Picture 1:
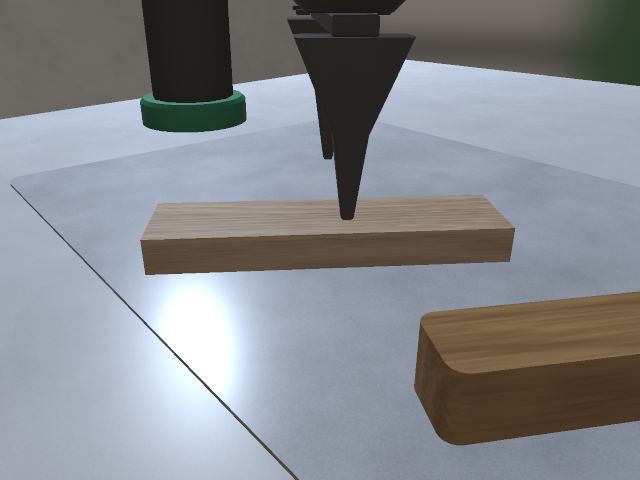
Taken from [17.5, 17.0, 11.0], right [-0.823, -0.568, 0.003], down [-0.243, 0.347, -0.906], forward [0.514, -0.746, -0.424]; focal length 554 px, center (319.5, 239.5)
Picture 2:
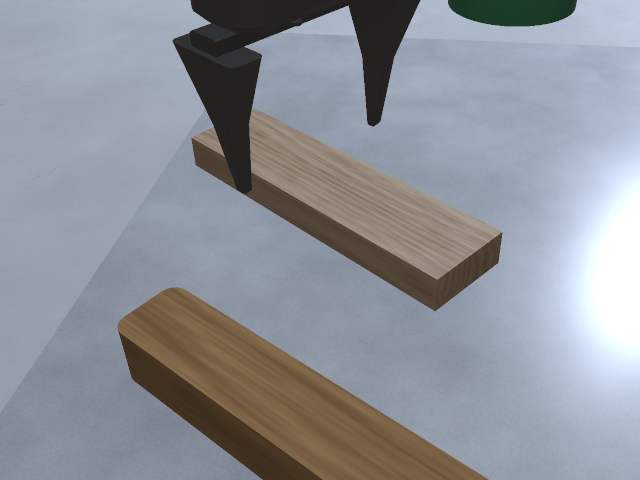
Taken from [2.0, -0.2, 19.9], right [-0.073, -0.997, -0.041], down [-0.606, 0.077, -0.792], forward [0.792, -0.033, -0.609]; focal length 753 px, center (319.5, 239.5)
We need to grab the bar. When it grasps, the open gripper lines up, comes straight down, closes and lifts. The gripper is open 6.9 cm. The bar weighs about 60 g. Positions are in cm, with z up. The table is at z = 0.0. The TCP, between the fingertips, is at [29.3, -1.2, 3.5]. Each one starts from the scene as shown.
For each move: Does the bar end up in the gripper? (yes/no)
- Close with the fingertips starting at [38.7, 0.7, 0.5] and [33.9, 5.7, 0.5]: no
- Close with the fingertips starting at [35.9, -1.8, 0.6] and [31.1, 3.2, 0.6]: yes
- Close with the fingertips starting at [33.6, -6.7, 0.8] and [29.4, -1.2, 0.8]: no
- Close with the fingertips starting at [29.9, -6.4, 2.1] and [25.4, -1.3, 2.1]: no
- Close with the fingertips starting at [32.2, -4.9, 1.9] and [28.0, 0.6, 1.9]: no
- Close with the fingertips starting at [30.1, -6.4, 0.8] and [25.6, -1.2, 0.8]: yes
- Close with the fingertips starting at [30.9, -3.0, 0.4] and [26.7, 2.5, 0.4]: no
